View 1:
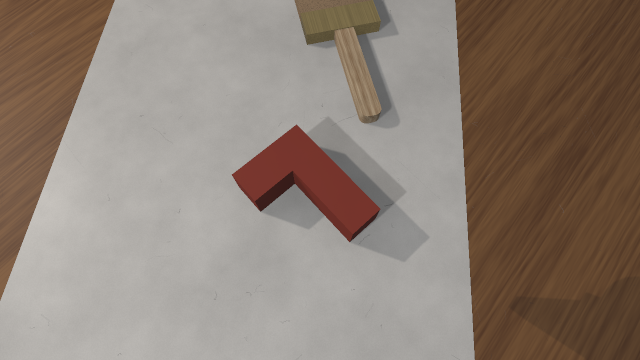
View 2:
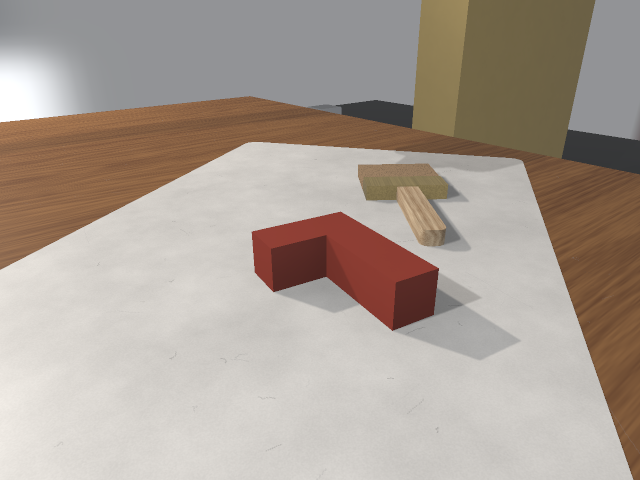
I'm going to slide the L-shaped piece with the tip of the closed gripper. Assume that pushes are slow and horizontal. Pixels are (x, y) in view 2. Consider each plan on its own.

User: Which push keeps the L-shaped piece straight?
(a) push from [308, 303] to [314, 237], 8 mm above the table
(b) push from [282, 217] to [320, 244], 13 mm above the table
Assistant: (b)
